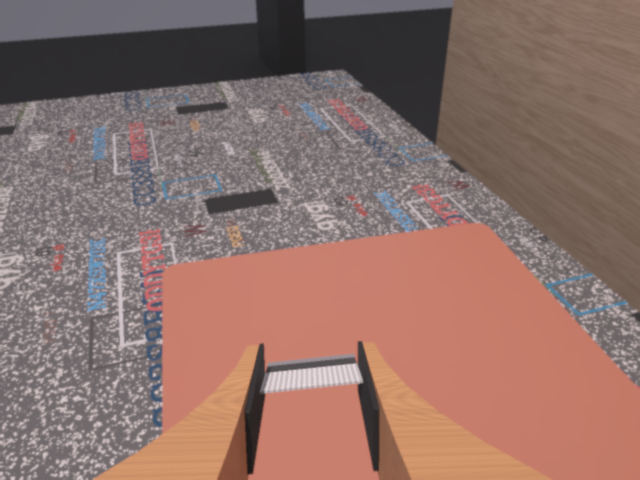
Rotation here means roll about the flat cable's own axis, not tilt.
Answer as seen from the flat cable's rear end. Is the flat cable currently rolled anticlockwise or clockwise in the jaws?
Anticlockwise

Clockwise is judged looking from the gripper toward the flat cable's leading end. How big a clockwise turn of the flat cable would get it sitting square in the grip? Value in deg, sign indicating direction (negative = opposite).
5

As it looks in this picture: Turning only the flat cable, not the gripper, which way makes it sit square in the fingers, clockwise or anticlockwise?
Clockwise
